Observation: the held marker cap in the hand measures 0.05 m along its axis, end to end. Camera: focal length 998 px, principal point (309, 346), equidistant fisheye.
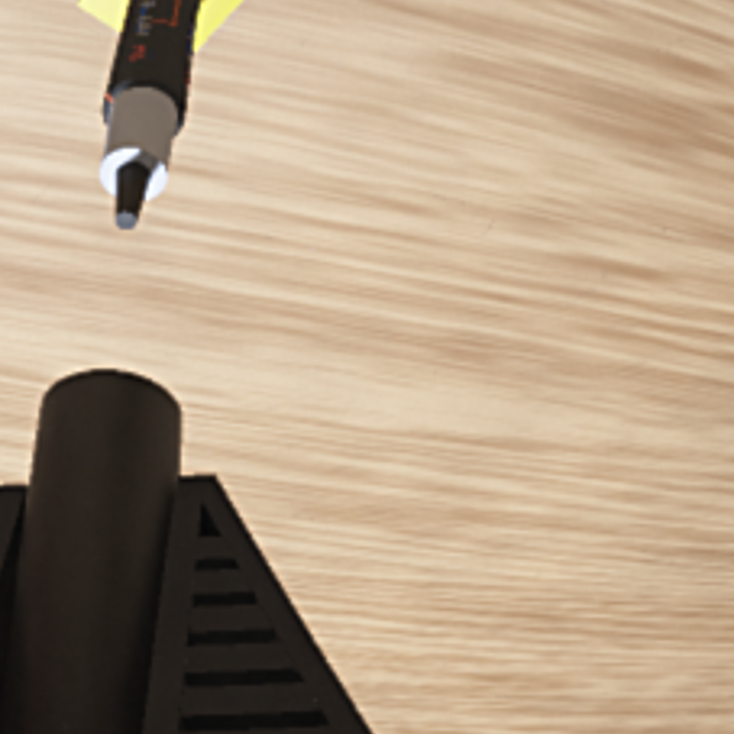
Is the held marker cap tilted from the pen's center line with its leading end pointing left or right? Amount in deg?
1.2 degrees left

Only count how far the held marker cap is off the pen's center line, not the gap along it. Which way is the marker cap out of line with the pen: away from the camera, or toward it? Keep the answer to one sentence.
It is out of line toward the camera.

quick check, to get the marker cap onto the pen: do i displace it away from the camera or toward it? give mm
away from the camera, 9.1 mm
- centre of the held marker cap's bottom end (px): (111, 413)
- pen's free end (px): (125, 221)
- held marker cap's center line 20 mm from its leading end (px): (97, 581)
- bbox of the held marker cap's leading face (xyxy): [40, 366, 182, 456]
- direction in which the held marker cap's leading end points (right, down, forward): [-0.05, -0.74, 0.67]
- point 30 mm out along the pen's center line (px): (101, 386)
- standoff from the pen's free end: 40.9 mm
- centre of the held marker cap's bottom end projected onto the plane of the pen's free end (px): (144, 172)
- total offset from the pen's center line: 9.2 mm
